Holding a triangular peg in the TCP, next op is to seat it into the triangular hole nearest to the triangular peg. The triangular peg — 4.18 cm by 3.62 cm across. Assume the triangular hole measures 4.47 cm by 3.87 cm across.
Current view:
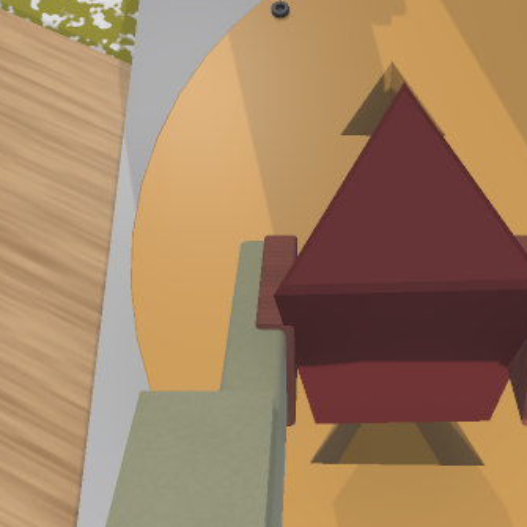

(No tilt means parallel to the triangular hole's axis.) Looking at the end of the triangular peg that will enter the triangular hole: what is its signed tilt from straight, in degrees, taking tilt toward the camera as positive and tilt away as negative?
-5.8°
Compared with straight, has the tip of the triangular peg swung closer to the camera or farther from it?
farther
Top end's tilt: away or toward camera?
toward
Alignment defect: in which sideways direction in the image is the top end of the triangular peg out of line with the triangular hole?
Left
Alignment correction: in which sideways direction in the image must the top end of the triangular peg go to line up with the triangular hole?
Right
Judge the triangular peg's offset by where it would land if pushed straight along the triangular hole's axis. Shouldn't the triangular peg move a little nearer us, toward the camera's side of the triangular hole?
Yes
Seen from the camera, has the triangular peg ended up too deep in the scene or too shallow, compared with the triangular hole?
Too deep
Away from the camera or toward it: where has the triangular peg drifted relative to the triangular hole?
Away from it
